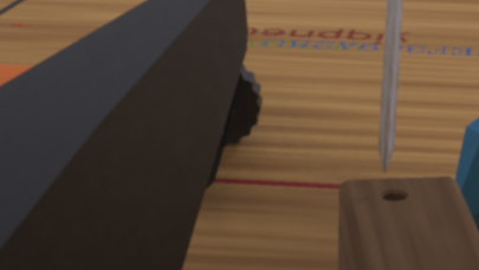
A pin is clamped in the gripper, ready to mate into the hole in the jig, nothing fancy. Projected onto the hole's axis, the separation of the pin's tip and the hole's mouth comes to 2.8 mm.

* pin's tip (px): [384, 172]
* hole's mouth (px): [393, 195]
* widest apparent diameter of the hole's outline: 23 px
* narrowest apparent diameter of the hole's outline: 9 px
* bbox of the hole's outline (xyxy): [382, 190, 405, 199]
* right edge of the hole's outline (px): [405, 195]
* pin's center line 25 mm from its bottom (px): [394, 14]
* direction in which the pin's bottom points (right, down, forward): [-0.04, 0.97, -0.24]
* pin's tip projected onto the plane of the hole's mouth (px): [384, 189]
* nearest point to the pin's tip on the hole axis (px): [394, 178]
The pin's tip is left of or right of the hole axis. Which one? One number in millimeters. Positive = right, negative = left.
-2
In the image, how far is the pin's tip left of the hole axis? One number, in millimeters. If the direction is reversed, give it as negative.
2
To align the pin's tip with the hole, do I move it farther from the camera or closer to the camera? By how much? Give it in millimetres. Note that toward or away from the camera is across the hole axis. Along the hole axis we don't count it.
closer, 2 mm
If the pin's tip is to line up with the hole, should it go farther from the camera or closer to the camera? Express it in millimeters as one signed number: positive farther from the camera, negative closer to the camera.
-2
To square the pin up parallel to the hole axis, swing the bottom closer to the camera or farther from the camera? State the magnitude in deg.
farther, 28°
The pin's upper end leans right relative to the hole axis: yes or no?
yes
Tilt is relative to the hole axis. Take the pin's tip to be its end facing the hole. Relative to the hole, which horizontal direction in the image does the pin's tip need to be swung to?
Right
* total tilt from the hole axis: 28°
